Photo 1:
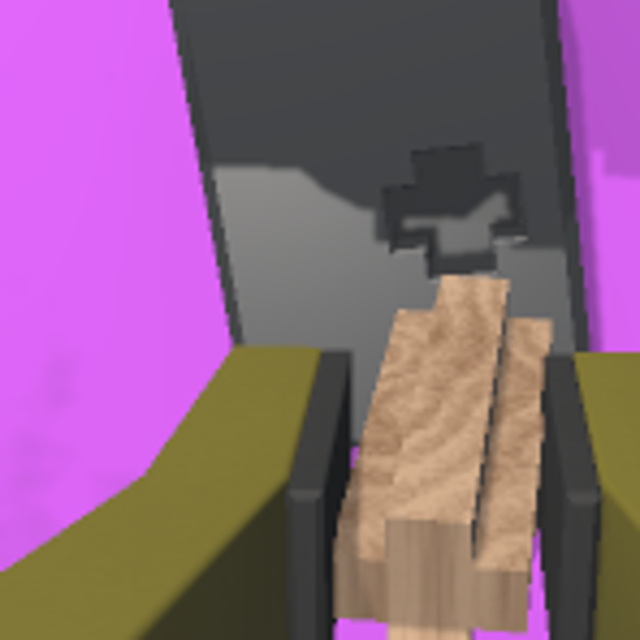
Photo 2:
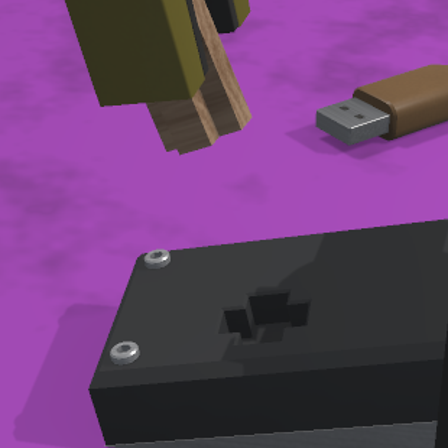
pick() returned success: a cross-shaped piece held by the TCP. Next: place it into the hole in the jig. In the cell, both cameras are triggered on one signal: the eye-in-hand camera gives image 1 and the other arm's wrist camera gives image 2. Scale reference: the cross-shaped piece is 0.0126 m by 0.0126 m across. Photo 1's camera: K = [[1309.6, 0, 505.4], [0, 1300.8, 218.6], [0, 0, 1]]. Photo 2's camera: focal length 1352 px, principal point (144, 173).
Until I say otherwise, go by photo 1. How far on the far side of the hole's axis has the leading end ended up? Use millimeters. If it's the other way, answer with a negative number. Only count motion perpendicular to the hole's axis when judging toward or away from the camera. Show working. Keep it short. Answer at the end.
Photo 1: leading end at (474, 342), hole at (455, 214)
Photo 2: leading end at (209, 134), hole at (263, 316)
Let g be the gap along the axis, d the offset away from photo 1's camera, and s the offset to the right in photo 1
s ≈ 1.7 mm
In photo 1 it looks 10.5 mm out along the axis: 0.29 g + 0.96 d - 0.02 s = 10.5
In photo 2 it looks 27.8 mm out along the axis: 0.85 g + 0.18 d - 0.5 s = 27.8
Solving: g = 33.5 mm, d = 0.8 mm
So: 0.8

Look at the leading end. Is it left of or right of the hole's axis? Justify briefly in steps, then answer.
Leading end at (474, 342), hole at (455, 214)
Gap along the axis ≈ 33.6 mm
Pushed straight in, it lands at (471, 222)
Its miss has a component of 15.8 px right
Scale that way ≈ 9.36 px/mm
Offset = 15.8 / 9.36 = 1.7 mm
So: Right

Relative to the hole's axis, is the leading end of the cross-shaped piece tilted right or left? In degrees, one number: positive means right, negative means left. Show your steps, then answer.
Leading end at (474, 342)
20 mm back along its center line: (445, 504)
If it were straight, that would be at (477, 453)
The difference has a component of 32.8 px left
At about 14.62 px/mm, that's 32.8 / 14.62 = 2.2 mm
Its rear end leans asin(2.2 / 20) = 6° that way, so its leading end points right
So: 6

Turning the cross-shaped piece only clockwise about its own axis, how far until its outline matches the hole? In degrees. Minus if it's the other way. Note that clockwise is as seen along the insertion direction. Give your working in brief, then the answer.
Across its leading end, its midline runs from (398, 336) to (550, 347)
Matched to the hole, that would run from (399, 345) to (550, 338)
So it's rolled about 8° clockwise
So: -8

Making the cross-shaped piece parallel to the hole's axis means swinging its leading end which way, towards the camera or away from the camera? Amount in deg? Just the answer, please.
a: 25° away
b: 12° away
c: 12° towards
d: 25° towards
b

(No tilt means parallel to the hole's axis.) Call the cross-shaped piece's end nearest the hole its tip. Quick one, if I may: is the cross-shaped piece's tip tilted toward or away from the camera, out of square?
Toward
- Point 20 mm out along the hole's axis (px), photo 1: (454, 276)
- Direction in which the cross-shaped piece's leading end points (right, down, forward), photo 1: [0.08, -0.48, 0.87]
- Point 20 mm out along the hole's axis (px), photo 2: (237, 208)
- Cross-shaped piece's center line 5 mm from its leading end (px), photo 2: (196, 104)
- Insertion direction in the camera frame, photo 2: [0.24, 0.88, 0.42]
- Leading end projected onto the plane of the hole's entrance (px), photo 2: (255, 322)

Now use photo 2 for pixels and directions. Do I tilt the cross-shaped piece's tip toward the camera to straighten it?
No.

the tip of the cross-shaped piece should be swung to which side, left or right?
left

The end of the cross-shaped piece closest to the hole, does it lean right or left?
It leans right.
